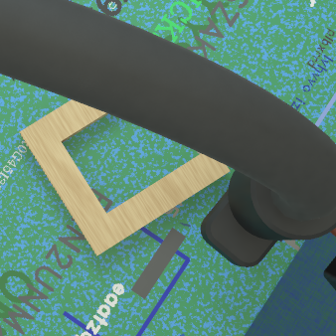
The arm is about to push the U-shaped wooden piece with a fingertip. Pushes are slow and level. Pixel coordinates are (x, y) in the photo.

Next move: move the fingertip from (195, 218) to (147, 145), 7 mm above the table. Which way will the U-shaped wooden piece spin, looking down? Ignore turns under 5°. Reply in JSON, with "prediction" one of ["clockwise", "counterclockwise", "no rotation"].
{"prediction": "counterclockwise"}

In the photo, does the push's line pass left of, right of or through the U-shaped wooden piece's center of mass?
Right of it

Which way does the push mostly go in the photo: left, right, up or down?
up
